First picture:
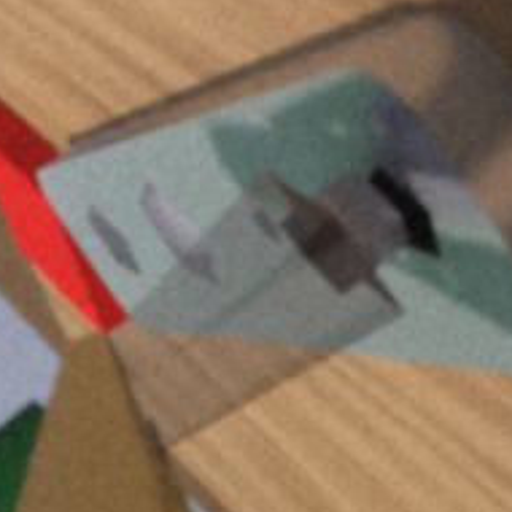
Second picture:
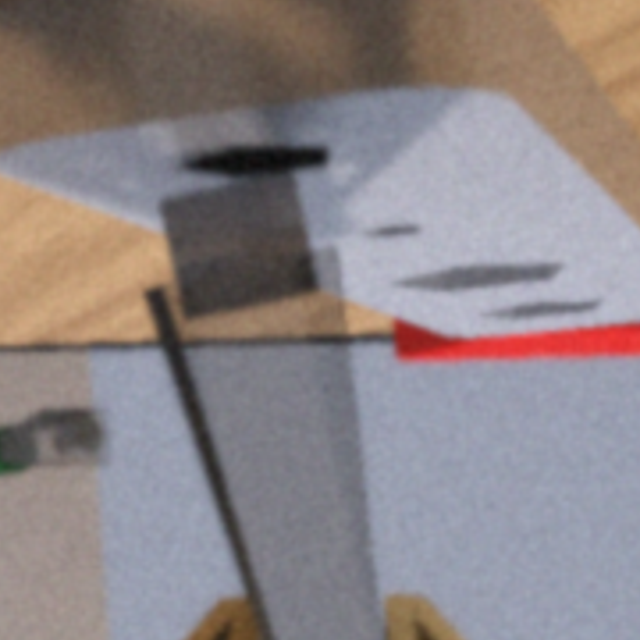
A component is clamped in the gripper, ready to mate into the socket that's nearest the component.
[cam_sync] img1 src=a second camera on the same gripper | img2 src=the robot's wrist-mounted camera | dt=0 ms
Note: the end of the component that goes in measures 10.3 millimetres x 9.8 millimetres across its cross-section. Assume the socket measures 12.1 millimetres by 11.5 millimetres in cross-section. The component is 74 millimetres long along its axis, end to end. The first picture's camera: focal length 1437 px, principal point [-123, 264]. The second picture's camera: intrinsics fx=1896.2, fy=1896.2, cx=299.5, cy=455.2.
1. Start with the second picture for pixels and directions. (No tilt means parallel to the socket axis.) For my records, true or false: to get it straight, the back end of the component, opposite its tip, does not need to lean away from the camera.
True

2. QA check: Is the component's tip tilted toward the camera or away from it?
The tip is tilted 9° toward the camera.

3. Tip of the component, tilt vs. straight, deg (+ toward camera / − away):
9°

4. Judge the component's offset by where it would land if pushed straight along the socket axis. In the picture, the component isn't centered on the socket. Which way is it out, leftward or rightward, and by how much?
Leftward, 2.5 mm

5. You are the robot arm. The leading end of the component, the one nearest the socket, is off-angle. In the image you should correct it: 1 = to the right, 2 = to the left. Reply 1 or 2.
1
